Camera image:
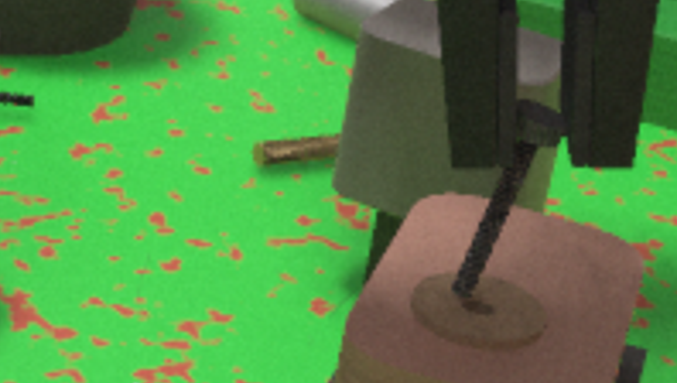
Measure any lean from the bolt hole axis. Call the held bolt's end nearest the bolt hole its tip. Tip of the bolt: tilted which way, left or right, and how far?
11° to the left
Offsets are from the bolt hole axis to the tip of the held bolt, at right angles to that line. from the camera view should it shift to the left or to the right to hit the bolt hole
to the right
